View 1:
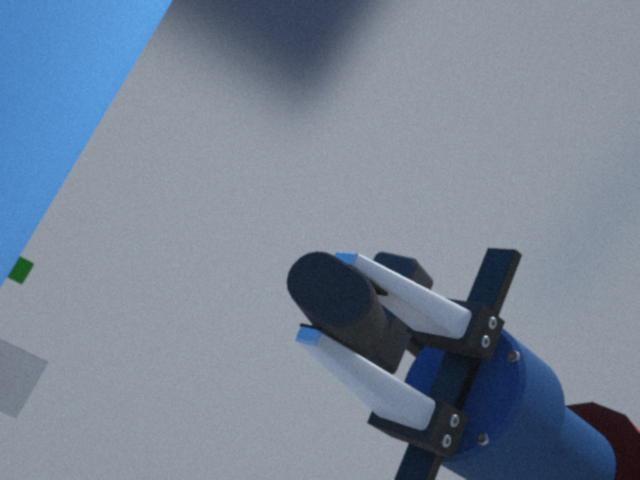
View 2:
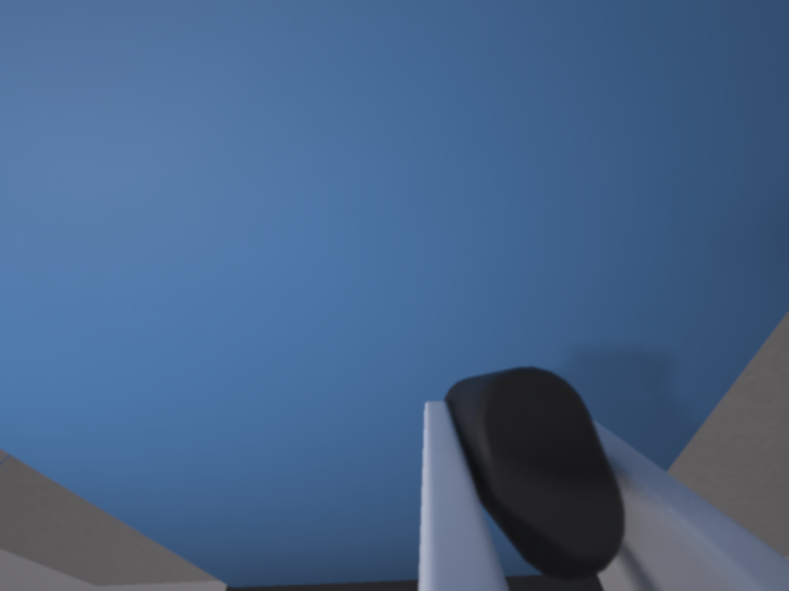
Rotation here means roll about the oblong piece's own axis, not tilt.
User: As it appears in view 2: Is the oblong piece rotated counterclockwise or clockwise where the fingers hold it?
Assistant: counterclockwise
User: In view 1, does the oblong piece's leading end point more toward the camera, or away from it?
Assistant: toward
